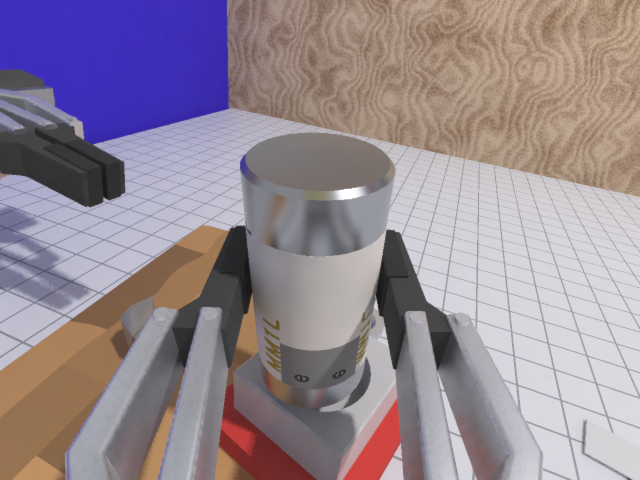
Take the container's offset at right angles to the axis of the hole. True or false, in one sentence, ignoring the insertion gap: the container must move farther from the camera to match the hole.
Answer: True, it must move farther from the camera.
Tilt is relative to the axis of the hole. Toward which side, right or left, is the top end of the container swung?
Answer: left
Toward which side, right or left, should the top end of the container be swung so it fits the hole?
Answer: right
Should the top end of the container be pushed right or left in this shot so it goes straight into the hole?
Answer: Right.
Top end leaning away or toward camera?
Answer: toward
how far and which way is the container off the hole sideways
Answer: 5.6 mm left
